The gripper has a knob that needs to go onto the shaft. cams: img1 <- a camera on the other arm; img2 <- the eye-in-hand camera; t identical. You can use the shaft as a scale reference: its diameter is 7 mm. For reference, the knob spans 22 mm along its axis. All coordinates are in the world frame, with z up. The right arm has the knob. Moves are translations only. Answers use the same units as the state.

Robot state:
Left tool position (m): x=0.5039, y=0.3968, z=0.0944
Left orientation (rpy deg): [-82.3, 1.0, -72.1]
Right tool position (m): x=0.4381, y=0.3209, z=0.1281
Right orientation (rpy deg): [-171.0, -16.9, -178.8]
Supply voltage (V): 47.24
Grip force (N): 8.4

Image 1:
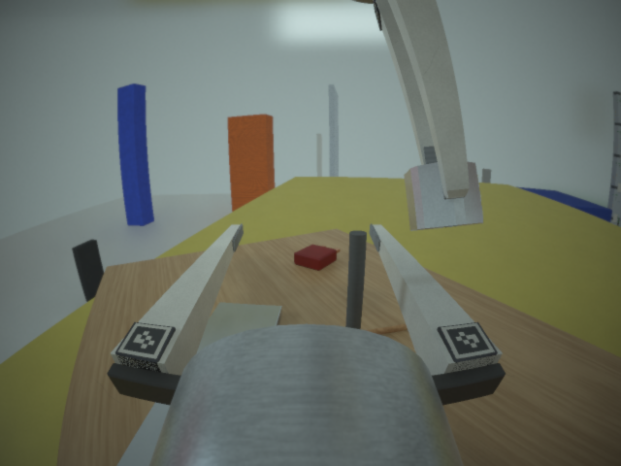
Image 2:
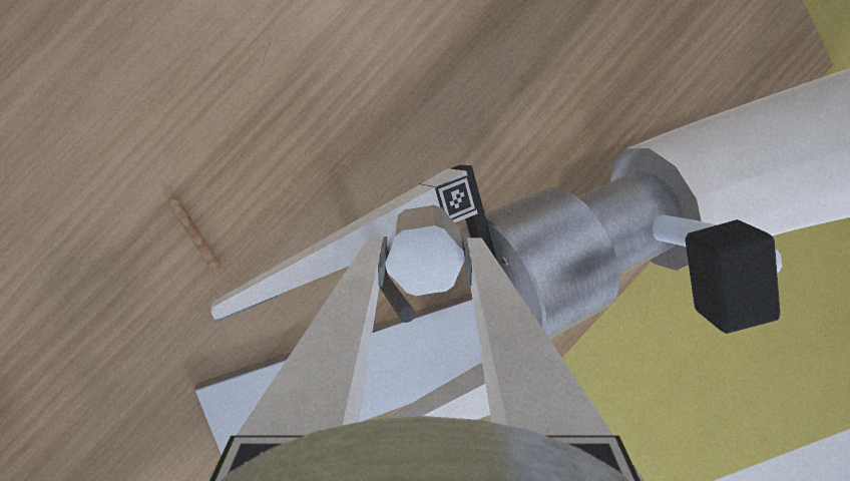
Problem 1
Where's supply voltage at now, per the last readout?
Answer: 47.24 V
